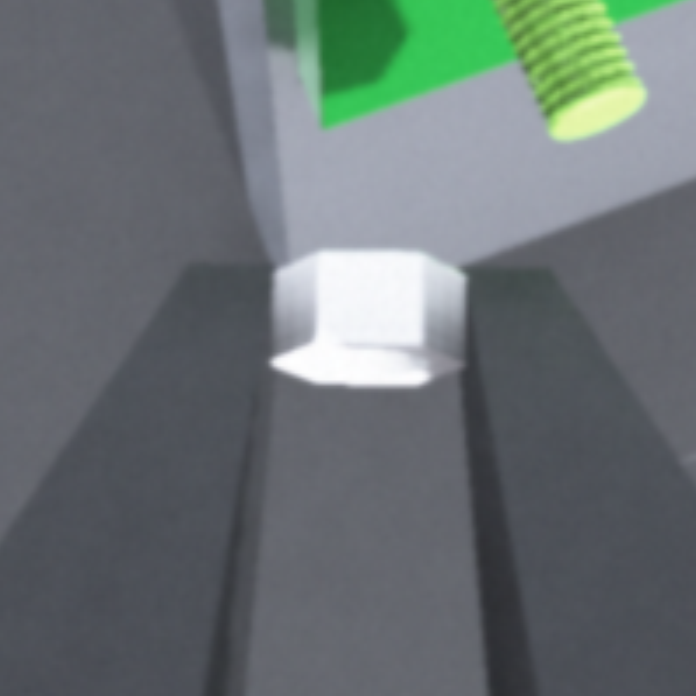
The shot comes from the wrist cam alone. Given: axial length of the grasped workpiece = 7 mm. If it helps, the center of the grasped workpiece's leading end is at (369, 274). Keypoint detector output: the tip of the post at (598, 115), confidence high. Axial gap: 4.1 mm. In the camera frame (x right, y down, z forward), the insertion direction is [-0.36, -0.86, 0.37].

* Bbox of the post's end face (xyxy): [551, 91, 645, 139]
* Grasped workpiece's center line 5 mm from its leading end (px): (368, 339)
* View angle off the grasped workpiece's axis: 75.0 degrees
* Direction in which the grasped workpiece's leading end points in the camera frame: [0.01, -0.92, 0.39]
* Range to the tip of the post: 16.1 cm
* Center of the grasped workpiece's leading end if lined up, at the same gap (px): (620, 164)
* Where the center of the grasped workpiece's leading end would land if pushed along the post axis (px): (349, 224)
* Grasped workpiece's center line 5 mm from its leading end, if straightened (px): (393, 335)

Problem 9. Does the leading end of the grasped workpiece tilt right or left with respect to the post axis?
Right

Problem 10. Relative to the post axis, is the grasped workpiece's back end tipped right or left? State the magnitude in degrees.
21.6 degrees left

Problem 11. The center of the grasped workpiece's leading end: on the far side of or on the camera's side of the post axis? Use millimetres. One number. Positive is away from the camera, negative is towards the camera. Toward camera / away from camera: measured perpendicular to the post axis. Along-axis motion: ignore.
+0.9

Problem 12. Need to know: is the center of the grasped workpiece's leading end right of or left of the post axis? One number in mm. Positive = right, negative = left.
-20.6

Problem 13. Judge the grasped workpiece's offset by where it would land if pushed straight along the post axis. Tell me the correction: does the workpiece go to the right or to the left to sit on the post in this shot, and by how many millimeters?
To the right, 20.6 millimeters
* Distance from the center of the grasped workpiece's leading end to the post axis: 20.6 mm
